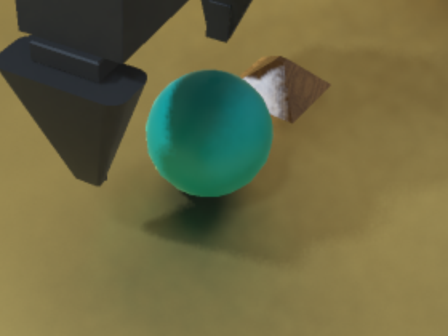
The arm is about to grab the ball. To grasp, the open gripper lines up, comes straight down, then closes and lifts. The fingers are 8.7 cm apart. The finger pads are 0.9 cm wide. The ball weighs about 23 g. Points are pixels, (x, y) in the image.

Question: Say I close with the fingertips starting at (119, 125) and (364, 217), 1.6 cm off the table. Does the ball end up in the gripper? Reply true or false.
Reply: true
